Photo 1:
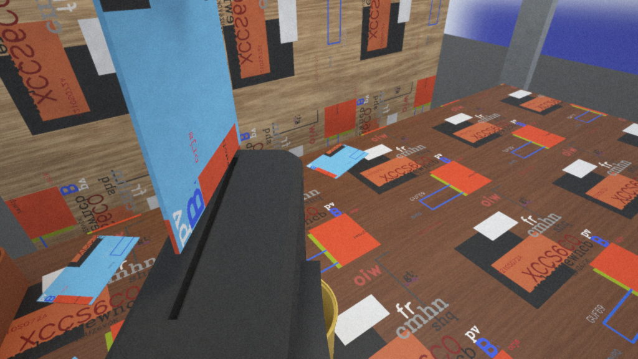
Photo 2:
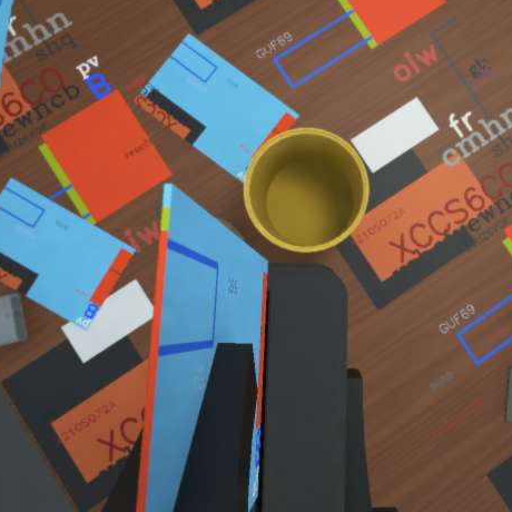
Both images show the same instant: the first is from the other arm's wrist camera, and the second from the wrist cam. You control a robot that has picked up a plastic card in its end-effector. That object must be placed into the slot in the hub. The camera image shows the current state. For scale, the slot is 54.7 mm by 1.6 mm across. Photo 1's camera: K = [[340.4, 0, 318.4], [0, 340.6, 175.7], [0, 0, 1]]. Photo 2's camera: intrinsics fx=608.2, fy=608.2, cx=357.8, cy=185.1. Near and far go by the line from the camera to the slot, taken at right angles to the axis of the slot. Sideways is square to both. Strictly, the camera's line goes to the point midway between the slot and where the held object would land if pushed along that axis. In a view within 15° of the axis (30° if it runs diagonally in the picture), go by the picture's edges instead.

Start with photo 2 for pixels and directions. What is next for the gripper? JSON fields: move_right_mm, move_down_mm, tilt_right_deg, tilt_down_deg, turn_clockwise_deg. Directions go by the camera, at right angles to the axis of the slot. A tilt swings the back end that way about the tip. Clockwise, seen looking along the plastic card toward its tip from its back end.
{"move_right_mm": 0.0, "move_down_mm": 8.0, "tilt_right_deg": 3, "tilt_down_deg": 7, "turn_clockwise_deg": 0}
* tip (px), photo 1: [217, 183]
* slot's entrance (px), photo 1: [212, 214]
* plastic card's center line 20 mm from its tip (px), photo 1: [200, 107]
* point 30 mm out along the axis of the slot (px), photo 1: [183, 95]
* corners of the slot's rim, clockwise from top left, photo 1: [232, 156], [237, 156], [177, 313], [168, 313]
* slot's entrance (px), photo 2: [261, 404]
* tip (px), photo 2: [261, 373]
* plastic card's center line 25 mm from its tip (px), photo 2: [244, 383]
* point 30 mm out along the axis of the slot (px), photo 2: [248, 442]
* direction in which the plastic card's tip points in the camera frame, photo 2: [-0.02, 0.22, 0.97]
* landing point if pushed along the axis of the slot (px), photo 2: [262, 370]
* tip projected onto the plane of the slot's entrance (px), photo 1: [219, 194]
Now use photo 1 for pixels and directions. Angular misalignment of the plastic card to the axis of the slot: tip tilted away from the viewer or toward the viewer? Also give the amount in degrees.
7° toward
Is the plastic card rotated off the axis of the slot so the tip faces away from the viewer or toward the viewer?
toward
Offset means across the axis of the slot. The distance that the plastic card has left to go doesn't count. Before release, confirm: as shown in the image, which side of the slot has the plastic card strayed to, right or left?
Right
